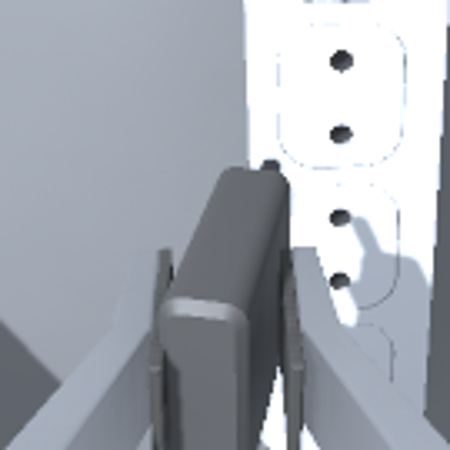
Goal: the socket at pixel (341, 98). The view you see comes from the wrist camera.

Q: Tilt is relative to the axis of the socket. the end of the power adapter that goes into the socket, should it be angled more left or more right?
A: left

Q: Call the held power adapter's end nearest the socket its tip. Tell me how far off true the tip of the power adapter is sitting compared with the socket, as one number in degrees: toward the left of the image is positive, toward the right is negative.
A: -13°

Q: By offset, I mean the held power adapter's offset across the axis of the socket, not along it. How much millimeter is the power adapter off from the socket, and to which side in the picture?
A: 19.4 mm to the left

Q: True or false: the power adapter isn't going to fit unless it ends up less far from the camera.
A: True
